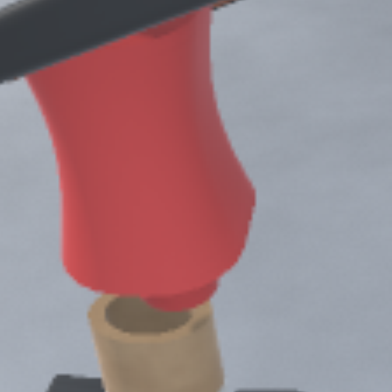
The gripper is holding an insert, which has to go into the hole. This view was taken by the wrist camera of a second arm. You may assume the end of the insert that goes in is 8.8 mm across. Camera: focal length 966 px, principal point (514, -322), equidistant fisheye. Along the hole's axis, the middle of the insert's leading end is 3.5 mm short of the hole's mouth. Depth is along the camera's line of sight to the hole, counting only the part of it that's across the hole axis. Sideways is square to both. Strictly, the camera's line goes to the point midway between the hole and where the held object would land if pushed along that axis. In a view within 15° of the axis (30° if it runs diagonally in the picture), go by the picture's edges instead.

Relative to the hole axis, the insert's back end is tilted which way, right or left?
Left

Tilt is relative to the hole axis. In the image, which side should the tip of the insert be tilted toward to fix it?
Left

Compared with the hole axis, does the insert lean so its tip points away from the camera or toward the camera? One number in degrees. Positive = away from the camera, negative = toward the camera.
6

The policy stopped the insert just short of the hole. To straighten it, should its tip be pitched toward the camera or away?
Its tip should be pitched toward the camera.

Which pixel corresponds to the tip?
(178, 287)

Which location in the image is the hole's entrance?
(149, 310)

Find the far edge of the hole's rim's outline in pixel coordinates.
(146, 289)

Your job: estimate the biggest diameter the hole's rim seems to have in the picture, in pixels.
91 px

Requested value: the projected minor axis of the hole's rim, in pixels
45 px

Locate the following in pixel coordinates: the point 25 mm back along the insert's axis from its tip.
(128, 83)

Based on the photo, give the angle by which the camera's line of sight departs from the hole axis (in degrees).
59°

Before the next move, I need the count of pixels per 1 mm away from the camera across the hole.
4.5

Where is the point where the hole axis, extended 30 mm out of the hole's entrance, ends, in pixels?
(110, 54)

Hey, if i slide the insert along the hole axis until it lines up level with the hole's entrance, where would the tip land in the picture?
(183, 314)

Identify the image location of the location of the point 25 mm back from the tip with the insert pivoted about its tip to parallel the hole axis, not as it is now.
(147, 71)
